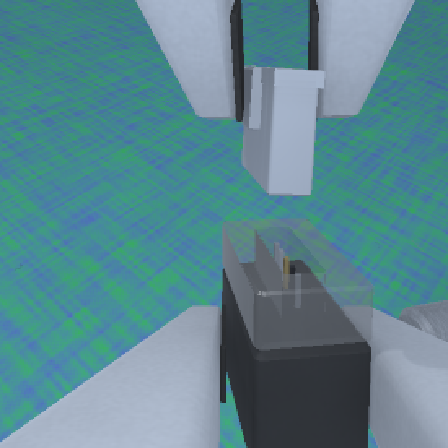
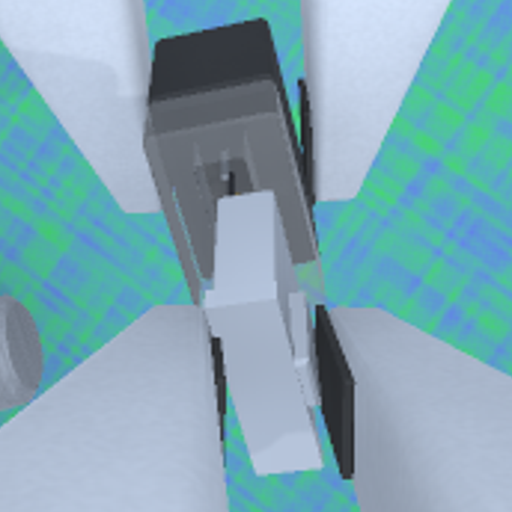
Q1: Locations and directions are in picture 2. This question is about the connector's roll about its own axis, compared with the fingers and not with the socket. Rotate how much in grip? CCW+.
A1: -15°
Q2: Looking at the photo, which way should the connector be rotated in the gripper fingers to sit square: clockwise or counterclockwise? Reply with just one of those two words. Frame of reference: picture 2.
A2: clockwise
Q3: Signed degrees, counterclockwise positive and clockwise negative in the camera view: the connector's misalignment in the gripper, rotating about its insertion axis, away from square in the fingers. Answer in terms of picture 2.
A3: 15°
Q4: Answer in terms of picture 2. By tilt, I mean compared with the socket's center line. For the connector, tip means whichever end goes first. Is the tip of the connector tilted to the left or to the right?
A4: The tip is tilted to the right.
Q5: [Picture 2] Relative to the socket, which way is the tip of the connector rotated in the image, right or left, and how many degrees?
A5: Right, 2 degrees
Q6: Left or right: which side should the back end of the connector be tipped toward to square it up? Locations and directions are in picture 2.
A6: Right
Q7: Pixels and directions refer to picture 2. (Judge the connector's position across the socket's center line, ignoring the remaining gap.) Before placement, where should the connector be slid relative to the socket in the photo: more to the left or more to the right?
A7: It should be slid more to the left.
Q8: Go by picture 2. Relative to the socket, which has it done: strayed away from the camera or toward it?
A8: toward
